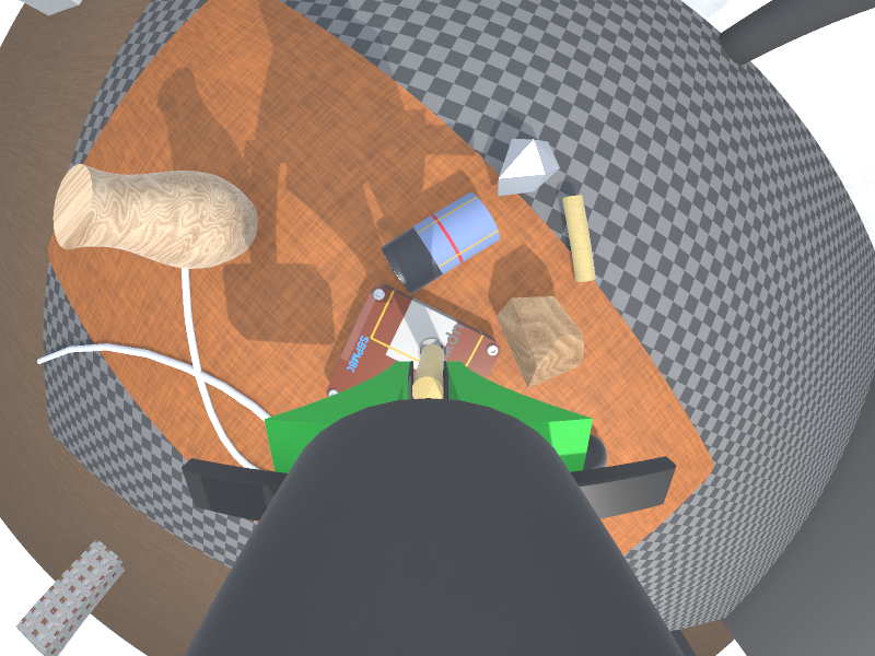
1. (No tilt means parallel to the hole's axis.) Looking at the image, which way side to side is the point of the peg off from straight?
Right
